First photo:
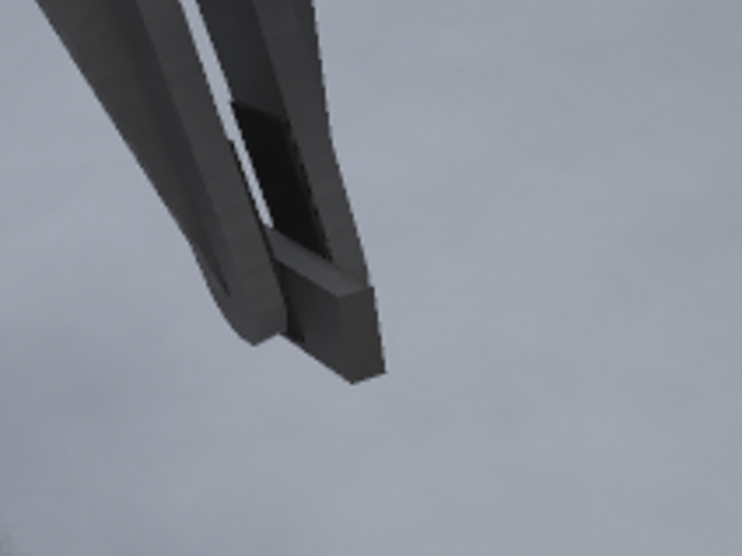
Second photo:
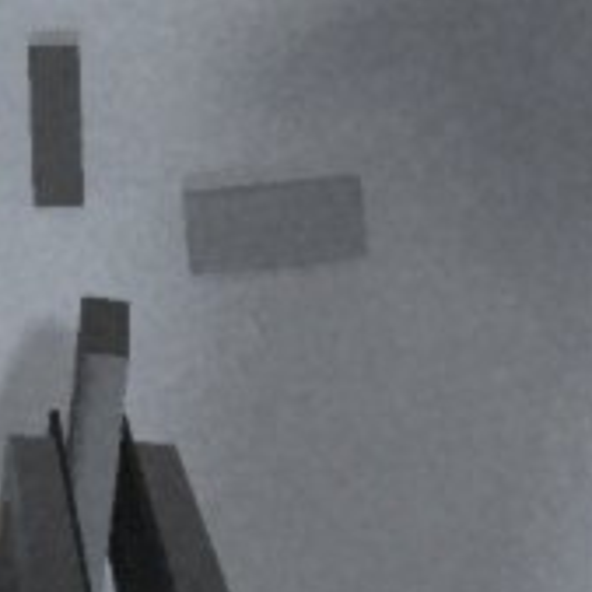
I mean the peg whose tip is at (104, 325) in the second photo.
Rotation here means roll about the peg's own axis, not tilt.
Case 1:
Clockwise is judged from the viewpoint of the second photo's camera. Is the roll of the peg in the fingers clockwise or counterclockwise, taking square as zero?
clockwise

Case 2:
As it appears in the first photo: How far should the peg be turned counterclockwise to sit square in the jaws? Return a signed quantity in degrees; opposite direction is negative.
9

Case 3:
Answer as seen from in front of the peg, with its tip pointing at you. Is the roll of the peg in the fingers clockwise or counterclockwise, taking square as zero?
clockwise

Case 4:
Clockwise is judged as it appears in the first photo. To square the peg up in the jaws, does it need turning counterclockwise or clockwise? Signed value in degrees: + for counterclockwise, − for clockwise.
9
